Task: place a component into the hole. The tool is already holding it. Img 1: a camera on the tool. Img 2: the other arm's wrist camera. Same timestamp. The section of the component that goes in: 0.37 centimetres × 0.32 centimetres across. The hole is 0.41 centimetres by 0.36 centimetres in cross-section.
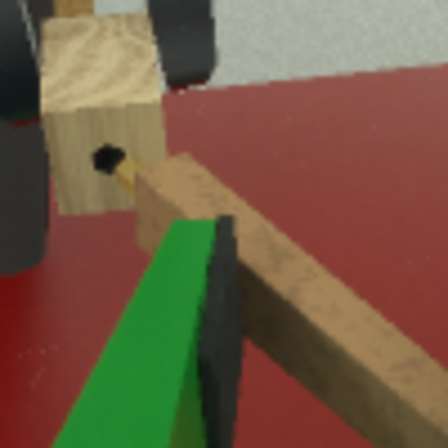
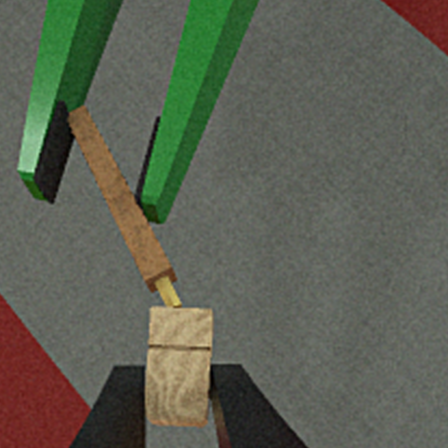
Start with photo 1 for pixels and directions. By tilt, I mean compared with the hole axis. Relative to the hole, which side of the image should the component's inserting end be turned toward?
Right
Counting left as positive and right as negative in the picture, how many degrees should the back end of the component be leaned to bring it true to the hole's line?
29°
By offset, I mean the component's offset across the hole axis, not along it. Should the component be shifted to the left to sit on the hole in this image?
Yes
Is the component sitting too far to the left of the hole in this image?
No
